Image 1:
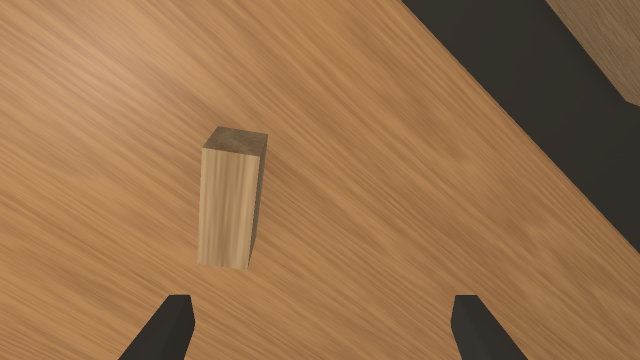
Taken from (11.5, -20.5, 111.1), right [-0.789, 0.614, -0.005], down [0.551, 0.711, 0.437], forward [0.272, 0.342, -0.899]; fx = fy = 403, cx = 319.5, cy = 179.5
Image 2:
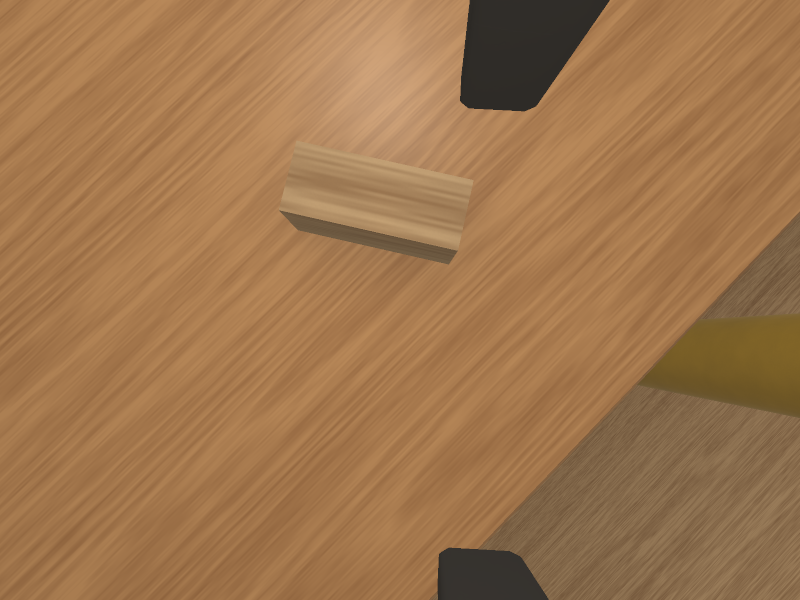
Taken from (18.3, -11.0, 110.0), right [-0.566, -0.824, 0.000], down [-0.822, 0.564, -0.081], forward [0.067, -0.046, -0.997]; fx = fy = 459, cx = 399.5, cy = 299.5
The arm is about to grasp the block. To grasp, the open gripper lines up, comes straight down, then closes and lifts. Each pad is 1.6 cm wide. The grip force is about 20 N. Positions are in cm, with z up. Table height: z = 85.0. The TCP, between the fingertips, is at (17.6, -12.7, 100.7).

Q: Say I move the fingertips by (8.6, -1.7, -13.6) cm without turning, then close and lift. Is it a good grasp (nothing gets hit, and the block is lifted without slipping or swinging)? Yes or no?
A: Yes

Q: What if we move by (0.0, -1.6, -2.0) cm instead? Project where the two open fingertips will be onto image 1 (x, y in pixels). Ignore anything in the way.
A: (176, 243) and (415, 243)

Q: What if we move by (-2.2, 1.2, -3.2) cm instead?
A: (275, 244) and (492, 244)

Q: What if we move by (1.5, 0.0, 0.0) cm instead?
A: (163, 328) and (416, 328)

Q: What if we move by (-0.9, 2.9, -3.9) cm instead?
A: (279, 275) and (478, 275)
